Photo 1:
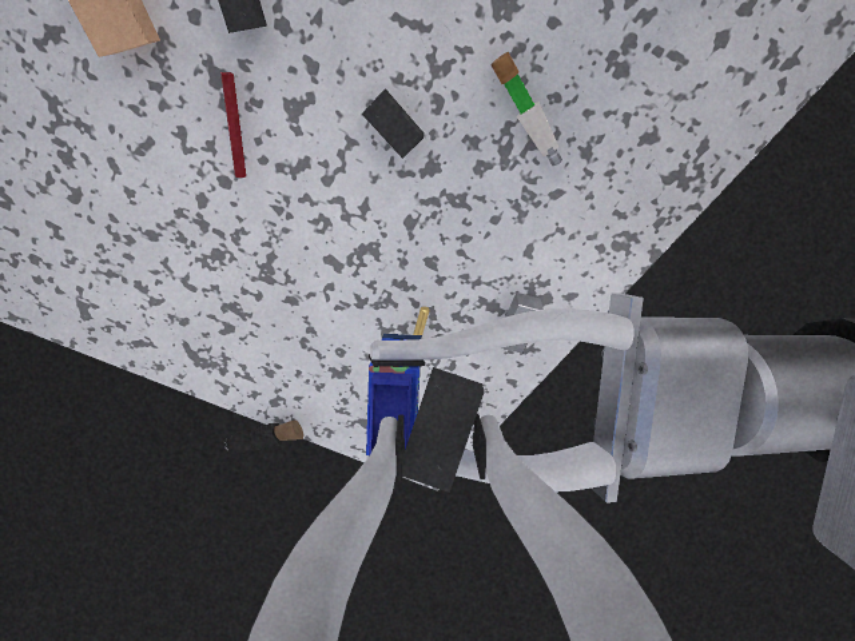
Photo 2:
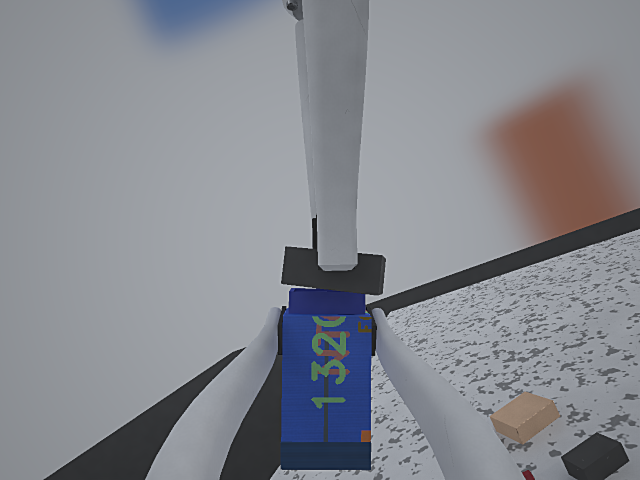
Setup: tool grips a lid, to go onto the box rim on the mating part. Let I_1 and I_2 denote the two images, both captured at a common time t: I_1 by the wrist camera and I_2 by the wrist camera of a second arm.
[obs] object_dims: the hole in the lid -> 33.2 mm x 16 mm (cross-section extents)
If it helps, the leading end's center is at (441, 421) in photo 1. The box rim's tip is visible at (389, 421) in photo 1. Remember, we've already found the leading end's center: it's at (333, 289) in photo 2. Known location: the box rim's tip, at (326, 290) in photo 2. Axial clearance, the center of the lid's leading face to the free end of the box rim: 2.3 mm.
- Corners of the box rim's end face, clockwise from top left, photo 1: (371, 378), (411, 380), (407, 463), (368, 461)
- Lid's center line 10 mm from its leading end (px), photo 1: (440, 430)
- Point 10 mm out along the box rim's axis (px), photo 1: (387, 433)
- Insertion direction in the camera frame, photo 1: [0.01, -0.18, 0.98]
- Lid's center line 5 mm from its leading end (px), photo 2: (334, 276)
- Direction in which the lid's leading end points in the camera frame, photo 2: [-0.11, 0.99, -0.09]
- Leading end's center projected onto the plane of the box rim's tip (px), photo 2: (333, 295)
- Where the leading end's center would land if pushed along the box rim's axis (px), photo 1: (441, 419)
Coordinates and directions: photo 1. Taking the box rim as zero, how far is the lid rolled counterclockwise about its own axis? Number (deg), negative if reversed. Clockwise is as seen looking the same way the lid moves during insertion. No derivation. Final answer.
-15
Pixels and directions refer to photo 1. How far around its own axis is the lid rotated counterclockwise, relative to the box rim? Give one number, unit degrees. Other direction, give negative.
-15
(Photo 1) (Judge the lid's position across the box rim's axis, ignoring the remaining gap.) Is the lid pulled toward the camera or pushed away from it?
pulled
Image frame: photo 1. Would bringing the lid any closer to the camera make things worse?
Yes
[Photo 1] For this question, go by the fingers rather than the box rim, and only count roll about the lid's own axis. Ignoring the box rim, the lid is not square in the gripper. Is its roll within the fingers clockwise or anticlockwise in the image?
Clockwise
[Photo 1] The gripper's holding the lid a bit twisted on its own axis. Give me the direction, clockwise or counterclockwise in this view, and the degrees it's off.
Clockwise, 19°
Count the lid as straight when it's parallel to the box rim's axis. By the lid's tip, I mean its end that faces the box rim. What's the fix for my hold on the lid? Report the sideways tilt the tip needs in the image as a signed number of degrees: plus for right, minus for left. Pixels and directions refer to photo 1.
-4°
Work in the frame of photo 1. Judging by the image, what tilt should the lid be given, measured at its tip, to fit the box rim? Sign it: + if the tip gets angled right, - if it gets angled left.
-4°
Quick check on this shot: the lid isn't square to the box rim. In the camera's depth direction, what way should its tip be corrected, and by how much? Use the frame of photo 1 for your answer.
Toward the camera, 6°
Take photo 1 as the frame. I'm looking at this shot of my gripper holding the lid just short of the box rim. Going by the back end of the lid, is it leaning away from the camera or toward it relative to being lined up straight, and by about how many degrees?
Toward the camera, 6°
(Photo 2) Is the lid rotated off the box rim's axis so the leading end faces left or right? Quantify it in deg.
Left, 6 deg
